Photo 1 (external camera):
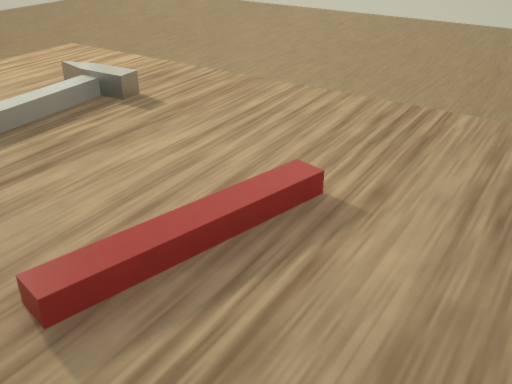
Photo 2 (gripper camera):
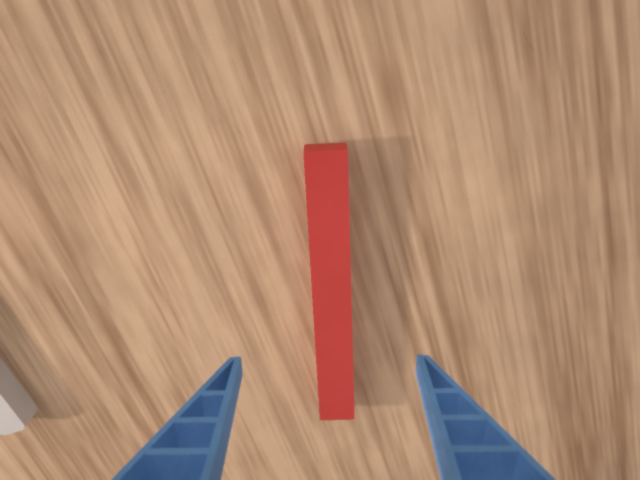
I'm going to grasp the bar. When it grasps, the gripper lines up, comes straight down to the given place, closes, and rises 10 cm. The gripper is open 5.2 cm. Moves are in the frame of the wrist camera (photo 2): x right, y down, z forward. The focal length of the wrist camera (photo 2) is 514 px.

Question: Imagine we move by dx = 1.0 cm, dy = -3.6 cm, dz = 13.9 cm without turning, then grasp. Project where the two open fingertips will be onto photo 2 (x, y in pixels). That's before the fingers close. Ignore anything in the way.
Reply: [296, 242] and [388, 241]

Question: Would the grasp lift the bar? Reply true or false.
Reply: true
